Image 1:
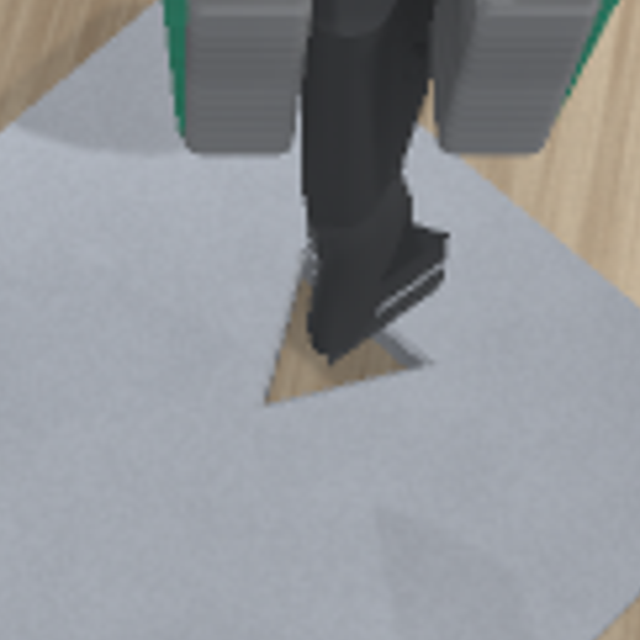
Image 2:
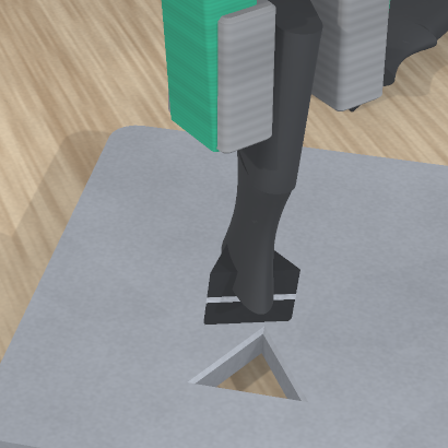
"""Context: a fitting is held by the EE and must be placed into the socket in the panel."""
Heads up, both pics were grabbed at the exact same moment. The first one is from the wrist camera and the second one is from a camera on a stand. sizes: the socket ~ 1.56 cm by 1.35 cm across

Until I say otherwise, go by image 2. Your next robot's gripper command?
Swing the fitting's top 4° left, pivoting on its lower end. Twist it 22° clockwise, as seen from its top. Shift the fitting 2 mm right. Then push it straight in.
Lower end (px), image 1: [358, 300]
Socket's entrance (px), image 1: [330, 339]
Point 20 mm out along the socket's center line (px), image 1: [345, 239]
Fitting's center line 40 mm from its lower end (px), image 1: [372, 18]
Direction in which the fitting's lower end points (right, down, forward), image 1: [0.07, 0.41, 0.91]
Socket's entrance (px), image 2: [253, 369]
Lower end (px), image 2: [241, 306]
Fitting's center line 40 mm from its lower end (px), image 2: [279, 61]
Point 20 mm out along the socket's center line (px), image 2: [260, 259]
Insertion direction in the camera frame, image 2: [-0.01, 0.82, 0.57]
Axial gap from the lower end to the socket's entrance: 11 mm
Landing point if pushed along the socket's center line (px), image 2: [238, 367]
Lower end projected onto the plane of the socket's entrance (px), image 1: [349, 353]

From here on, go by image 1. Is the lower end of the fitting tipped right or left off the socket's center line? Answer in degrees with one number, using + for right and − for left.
3

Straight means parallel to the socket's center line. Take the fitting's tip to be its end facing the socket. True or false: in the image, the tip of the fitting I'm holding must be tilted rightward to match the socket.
False
